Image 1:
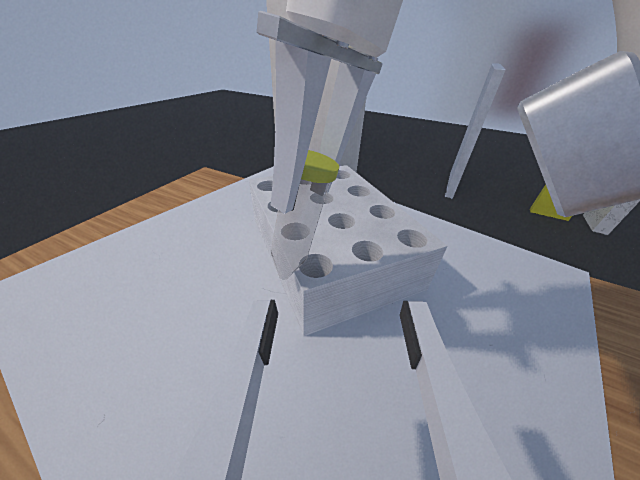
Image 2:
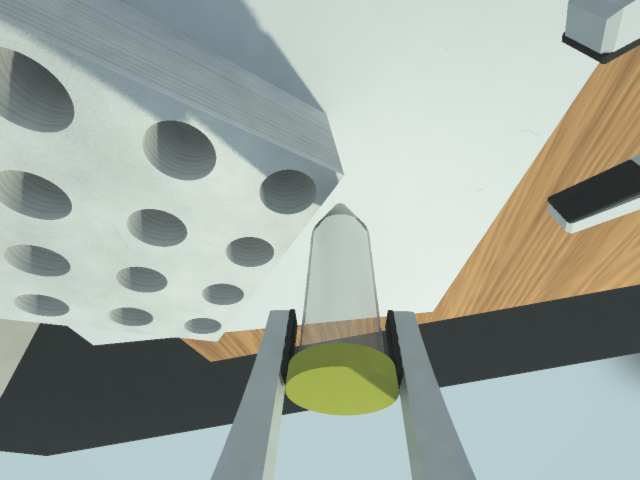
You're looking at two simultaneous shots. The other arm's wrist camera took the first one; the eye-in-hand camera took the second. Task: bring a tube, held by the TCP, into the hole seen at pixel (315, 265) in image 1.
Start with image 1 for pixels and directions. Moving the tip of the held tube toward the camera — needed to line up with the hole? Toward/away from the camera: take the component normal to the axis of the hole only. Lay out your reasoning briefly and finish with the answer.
Image 1: leading end at [283, 276], hole at [315, 265]
Image 2: leading end at [340, 208], hole at [288, 193]
Let g be the gap along the axis, d the offset away from image 1's camera, and s the offset to the right in image 1
s ≈ -25.9 mm
In image 1 it looks -9.8 mm out along the axis: 0.71 g + 0.7 d + 0.06 s = -9.8
In image 2 it looks 26.5 mm across the axis (right is positive): -0.77 d - 0.64 s = 26.5
Solving: g = 1.1 mm, d = -12.9 mm
So: no

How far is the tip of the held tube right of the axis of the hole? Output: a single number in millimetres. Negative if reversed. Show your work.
Leading end at [283, 276], hole at [315, 265]
Gap along the axis ≈ 1.0 mm
Pushed straight in, it lands at [283, 277]
Its miss has a component of 32.4 px left
Scale that way ≈ 1.25 px/mm
Offset = 32.4 / 1.25 = 25.9 mm
So: -25.9

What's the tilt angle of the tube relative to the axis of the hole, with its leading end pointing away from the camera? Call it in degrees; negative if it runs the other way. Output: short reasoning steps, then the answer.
If it were straight, the tube would be seen about 43° from end-on
It's seen about 46° from end-on
Its tail end leans 46 - 43 = 3° away from the camera, so its leading end points toward the camera
So: -3

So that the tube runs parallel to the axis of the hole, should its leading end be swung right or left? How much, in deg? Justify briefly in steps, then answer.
Leading end at [283, 276]
50 mm back along its center line: [296, 223]
If it were straight, that would be at [279, 224]
The difference has a component of 16.7 px right
At about 1.53 px/mm, that's 16.7 / 1.53 = 10.9 mm
Its tail end leans asin(10.9 / 50) = 13° that way, so its leading end points left
So: right, 13 degrees
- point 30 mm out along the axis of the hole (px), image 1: [316, 236]
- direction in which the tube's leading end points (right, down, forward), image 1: [-0.25, 0.79, 0.56]
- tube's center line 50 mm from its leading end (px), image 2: [340, 278]
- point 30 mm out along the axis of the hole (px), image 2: [292, 238]
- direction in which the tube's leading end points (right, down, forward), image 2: [0.05, -0.65, 0.76]
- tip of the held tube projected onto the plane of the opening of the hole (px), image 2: [339, 207]

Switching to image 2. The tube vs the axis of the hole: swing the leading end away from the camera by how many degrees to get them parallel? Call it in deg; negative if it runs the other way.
-10
